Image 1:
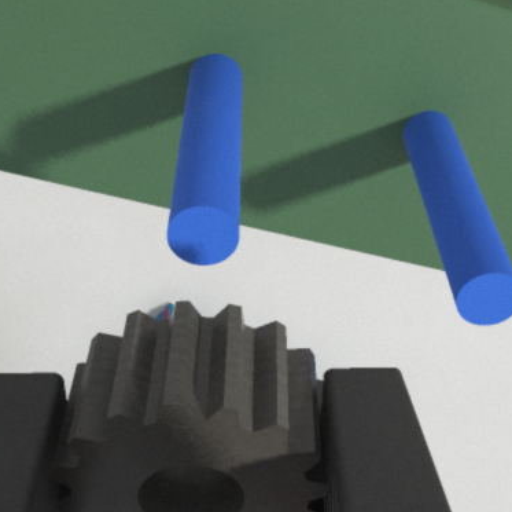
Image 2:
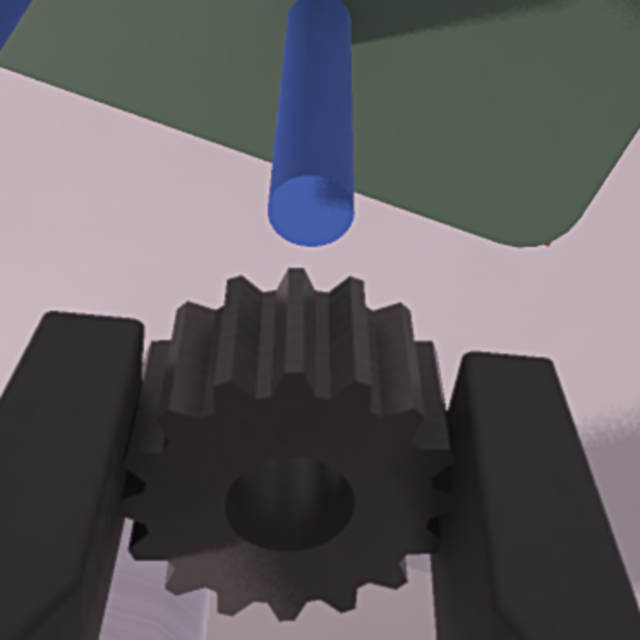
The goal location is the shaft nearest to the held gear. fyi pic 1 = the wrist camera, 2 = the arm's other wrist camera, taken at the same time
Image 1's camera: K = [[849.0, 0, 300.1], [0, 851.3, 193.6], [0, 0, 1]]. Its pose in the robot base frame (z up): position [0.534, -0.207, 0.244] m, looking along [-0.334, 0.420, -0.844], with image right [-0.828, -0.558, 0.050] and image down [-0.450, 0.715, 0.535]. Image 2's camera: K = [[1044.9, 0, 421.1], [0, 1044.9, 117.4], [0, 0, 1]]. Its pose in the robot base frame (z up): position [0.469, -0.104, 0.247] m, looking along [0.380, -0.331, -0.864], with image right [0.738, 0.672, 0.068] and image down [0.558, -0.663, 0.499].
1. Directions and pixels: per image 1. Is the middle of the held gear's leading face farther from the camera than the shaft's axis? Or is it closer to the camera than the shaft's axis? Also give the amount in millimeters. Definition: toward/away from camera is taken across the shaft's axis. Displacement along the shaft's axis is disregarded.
Farther, 0.3 mm

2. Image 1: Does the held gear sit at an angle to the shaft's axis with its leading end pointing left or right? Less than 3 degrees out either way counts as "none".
none

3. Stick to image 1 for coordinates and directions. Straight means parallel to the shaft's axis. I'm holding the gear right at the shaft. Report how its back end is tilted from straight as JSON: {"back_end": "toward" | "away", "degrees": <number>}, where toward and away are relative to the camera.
{"back_end": "away", "degrees": 3}

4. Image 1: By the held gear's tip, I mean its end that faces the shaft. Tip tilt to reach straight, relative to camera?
3° away from the camera.
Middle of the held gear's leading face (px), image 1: (200,393)
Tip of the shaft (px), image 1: (203,236)
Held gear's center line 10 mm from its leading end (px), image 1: (192,481)
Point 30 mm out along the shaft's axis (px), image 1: (187,424)
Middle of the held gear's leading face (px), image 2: (292,391)
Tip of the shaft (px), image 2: (311,211)
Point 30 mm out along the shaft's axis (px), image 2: (302,436)
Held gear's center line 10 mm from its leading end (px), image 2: (290,486)
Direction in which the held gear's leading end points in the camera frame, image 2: [-0.09, -0.45, 0.89]
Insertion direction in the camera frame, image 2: [-0.07, -0.50, 0.86]
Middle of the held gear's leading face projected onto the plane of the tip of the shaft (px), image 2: (302,207)
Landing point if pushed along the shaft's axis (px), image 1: (210,239)
